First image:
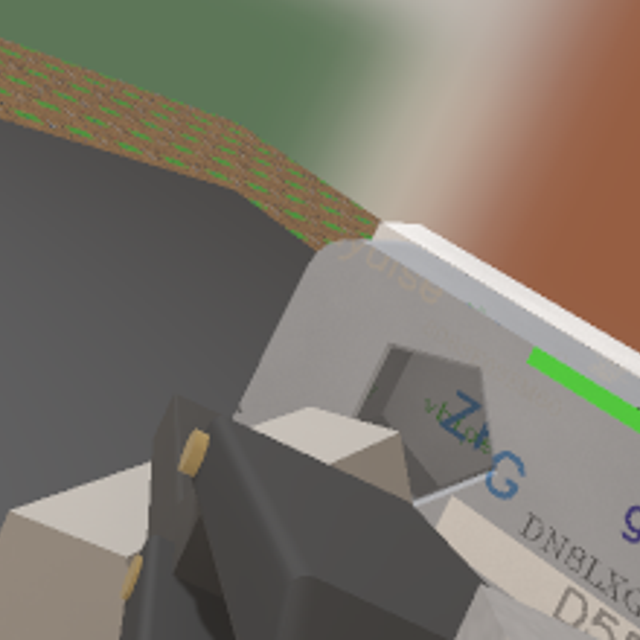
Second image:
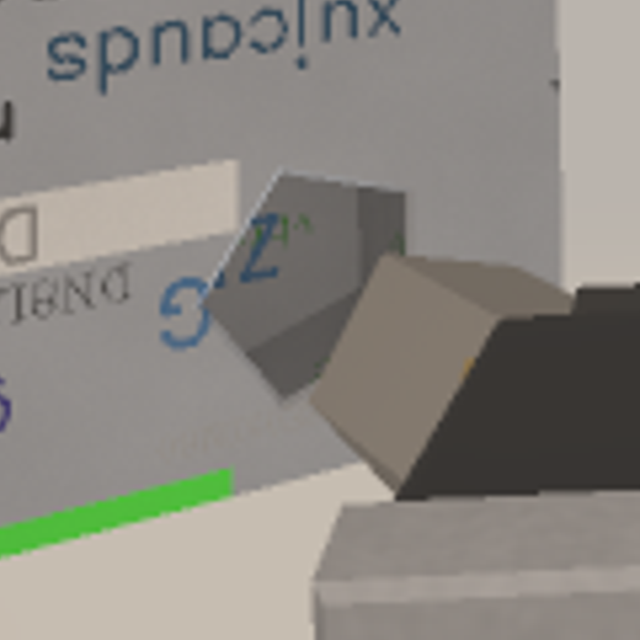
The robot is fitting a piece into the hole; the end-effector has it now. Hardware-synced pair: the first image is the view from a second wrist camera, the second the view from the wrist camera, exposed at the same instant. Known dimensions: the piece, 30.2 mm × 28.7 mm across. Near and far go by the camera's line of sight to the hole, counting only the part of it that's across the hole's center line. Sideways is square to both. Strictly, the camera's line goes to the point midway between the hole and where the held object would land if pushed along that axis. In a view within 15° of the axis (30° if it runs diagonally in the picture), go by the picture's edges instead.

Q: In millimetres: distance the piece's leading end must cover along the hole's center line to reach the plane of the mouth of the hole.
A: 51.3 mm
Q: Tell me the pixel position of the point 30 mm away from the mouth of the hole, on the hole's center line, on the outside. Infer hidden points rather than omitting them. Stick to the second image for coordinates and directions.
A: [392, 344]
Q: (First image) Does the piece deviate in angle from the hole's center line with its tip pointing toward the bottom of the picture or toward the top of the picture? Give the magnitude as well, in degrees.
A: 1° up
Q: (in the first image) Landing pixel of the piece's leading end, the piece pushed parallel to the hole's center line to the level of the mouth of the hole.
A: [426, 450]
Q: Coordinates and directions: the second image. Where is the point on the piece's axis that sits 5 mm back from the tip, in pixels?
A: [445, 377]
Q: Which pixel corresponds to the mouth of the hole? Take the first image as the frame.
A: [423, 422]
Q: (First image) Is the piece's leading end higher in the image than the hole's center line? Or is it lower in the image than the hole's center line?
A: lower
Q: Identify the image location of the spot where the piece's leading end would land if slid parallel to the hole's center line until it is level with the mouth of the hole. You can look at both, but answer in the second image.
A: [297, 252]
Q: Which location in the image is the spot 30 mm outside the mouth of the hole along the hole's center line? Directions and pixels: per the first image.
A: [379, 440]
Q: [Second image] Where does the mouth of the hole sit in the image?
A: [319, 280]
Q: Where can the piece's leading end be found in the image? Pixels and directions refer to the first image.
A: [346, 488]
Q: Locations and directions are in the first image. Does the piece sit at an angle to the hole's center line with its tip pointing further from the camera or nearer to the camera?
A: nearer
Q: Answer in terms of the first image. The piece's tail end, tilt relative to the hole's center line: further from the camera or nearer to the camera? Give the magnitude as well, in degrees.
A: 3° further
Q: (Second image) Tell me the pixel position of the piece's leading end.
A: [428, 366]
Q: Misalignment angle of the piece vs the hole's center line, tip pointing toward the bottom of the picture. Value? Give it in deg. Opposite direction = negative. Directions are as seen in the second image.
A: 3
